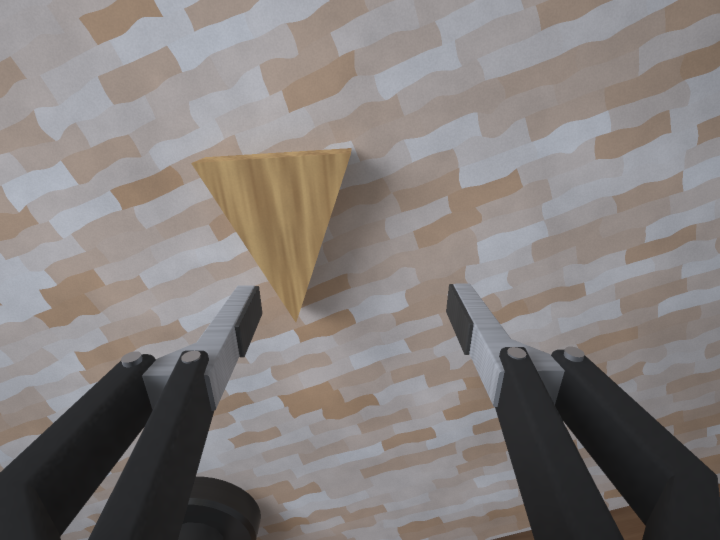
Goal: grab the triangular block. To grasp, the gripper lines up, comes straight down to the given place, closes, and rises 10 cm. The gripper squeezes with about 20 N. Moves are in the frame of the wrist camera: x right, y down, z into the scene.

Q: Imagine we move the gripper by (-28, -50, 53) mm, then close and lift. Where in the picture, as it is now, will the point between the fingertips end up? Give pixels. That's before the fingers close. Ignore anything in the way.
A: (301, 194)

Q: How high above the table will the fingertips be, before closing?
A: 6 mm

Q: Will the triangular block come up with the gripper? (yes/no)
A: no
